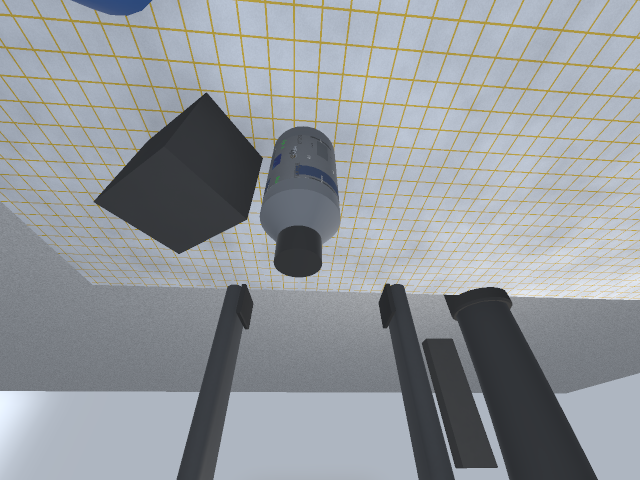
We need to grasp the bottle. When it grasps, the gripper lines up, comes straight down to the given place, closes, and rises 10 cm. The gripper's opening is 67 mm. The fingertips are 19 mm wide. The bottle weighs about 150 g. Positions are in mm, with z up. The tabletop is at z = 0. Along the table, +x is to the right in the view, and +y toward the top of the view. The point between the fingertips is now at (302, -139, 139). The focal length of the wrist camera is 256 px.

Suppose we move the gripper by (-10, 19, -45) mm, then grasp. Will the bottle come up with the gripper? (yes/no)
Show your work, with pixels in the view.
Open fingertips: (239, 206) and (356, 207)
Their height above the table: 94 mm
Way in: clear.
The fingers overlap it by 21 mm from their tips.
They meet a corner or a slope.
That's too steep for friction to hold.
Answer: no

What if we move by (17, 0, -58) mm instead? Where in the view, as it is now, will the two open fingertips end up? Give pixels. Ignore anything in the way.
(291, 216) and (392, 216)

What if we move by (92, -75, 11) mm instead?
(401, 360) and (495, 359)
